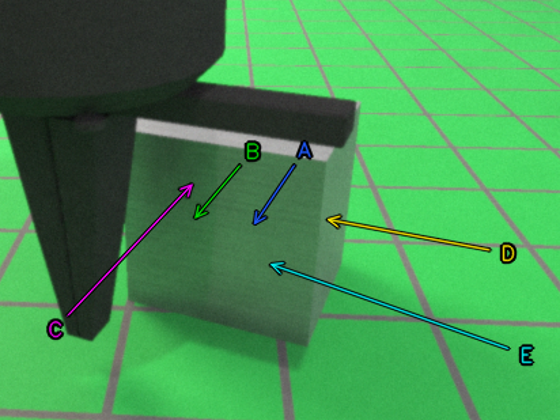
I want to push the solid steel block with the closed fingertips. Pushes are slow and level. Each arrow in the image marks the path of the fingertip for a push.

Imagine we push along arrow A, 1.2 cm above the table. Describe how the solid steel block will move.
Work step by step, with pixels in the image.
The push goes from (294, 165) to (254, 223).
In the image, it goes mostly down.
The center of mass is at (242, 202). Projected to the push's height, it's at (241, 243).
The push's line passes through the center of mass.
Pushing down, through the center of mass, slides it with almost no turn.
Answer: It slides along with almost no turn.
